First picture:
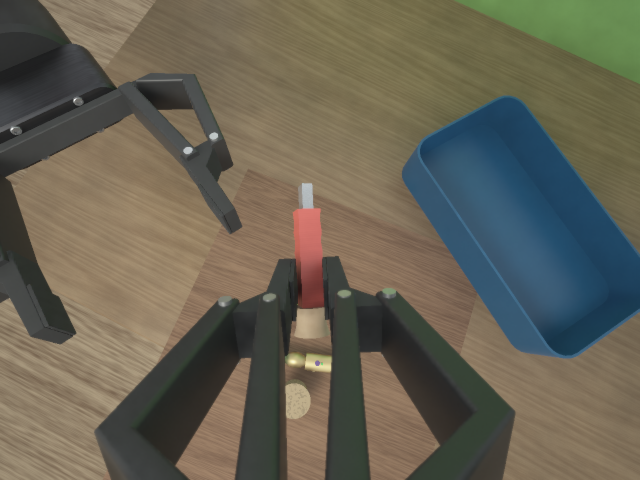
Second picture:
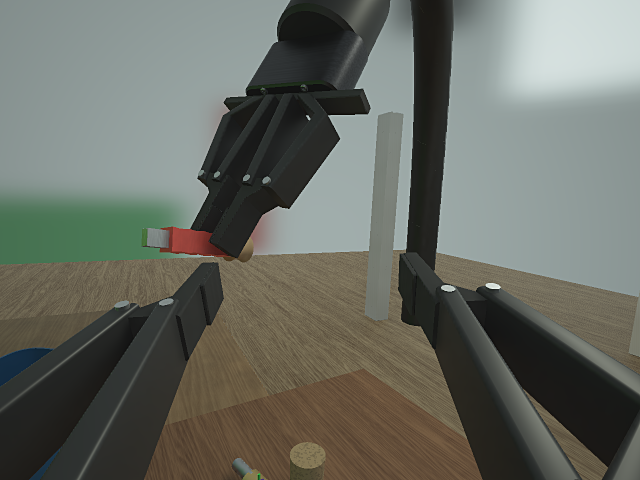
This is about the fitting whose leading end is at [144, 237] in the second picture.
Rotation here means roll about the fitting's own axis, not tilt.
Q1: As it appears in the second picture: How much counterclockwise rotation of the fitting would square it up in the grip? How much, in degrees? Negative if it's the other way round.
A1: -14
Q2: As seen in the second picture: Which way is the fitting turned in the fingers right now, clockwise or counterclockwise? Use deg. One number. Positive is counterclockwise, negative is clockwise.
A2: 14
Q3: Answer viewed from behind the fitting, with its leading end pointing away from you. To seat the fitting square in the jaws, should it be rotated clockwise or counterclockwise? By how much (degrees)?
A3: Counterclockwise, 14°
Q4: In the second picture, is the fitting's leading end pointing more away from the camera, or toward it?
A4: Toward
